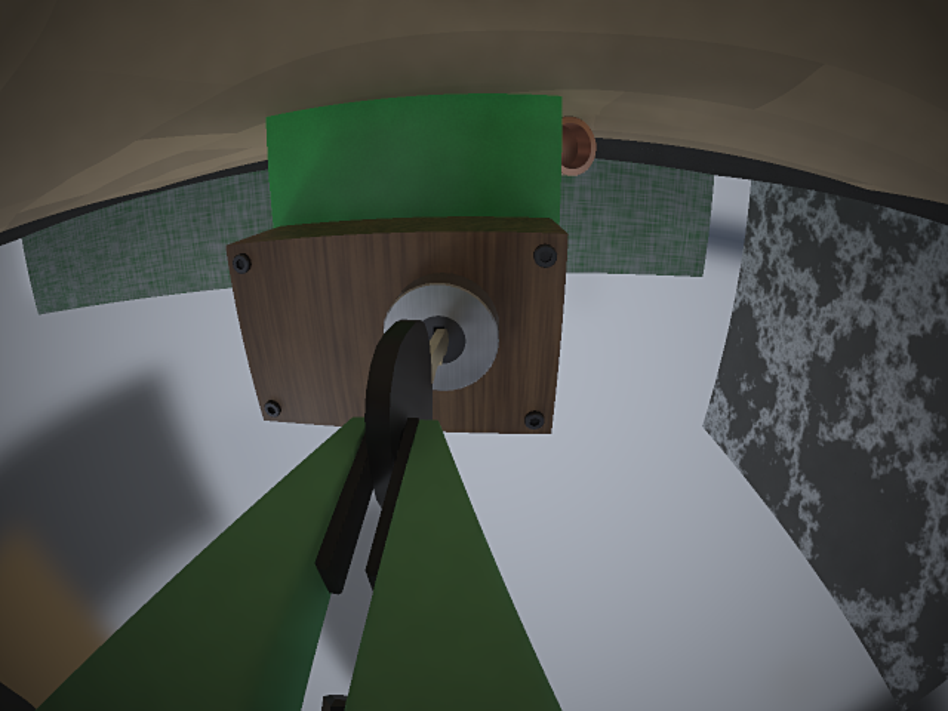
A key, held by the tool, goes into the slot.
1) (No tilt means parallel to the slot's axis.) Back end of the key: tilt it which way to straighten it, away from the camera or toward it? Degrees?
Away from the camera, 4°

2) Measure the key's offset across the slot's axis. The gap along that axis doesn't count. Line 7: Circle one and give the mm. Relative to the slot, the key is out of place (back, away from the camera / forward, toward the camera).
Forward, toward the camera, 1 mm

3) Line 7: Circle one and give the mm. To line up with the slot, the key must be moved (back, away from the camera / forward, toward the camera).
Back, away from the camera, 1 mm

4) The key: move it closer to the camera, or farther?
Farther

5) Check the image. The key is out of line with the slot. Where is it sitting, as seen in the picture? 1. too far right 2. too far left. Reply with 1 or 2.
1

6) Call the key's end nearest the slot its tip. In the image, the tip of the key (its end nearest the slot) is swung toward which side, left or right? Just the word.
right
